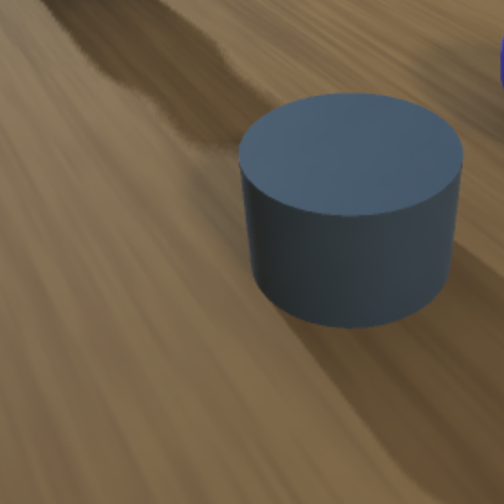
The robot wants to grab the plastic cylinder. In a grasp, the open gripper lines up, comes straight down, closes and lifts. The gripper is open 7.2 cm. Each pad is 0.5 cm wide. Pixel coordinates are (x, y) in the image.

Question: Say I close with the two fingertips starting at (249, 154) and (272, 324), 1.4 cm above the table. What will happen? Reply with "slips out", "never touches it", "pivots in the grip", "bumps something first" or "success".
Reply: slips out
